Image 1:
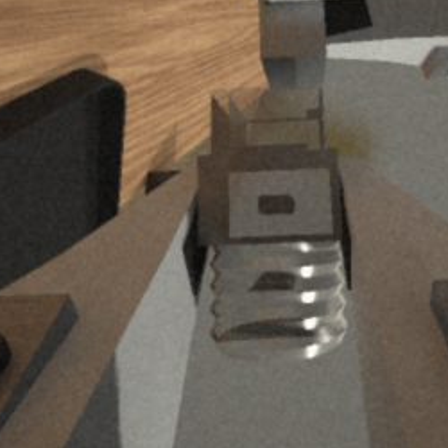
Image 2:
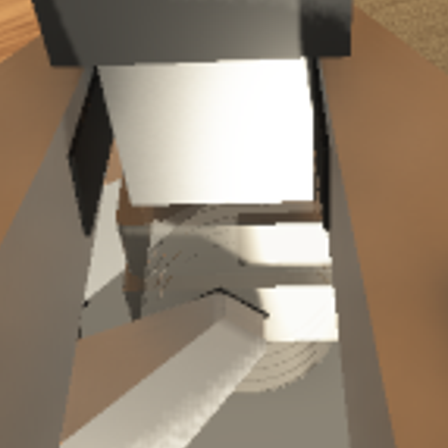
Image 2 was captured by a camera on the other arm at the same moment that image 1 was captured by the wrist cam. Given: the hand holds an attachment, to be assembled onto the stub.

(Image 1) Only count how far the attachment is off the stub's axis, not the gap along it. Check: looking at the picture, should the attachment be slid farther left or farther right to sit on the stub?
Farther right
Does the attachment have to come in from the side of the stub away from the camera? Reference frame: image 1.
Yes
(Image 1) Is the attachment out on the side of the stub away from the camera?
Yes
